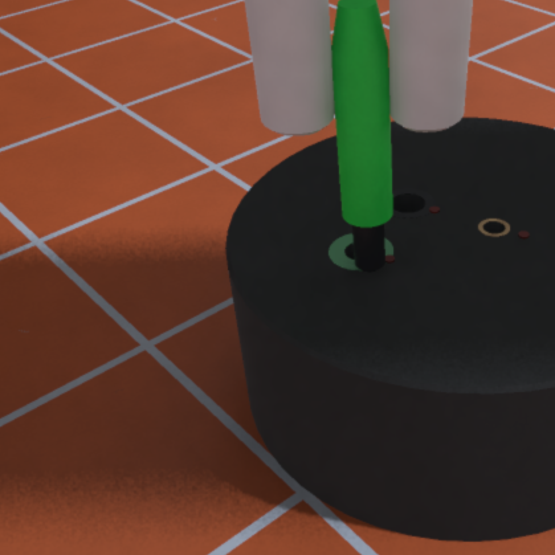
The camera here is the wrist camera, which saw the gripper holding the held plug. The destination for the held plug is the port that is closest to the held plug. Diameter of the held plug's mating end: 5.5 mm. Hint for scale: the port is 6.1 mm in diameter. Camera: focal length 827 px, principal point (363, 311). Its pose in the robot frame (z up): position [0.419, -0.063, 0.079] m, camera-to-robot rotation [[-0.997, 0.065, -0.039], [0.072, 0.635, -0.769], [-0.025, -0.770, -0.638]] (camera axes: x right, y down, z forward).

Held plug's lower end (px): (370, 265)
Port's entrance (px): (361, 251)
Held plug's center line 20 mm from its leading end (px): (365, 166)
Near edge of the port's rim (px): (361, 260)
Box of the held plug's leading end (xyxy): [359, 259, 380, 271]
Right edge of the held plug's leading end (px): (380, 265)
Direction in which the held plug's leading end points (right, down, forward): [0.05, 0.77, 0.64]
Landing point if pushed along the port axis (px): (370, 266)

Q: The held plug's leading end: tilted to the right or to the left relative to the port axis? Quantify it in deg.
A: 1° right

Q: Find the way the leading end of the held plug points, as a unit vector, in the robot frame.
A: [-0.02, 0.00, -1.00]

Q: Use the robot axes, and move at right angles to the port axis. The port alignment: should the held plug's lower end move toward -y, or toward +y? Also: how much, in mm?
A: 4.8 mm -y

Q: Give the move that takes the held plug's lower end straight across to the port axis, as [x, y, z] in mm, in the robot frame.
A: [1.3, -4.8, 0.0]

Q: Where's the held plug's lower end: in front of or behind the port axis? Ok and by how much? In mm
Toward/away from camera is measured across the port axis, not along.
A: 4.7 mm in front

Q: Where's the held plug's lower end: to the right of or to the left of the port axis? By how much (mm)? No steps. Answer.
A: 1.5 mm right

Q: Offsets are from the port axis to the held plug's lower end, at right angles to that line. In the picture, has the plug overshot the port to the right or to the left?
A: It has overshot to the right.
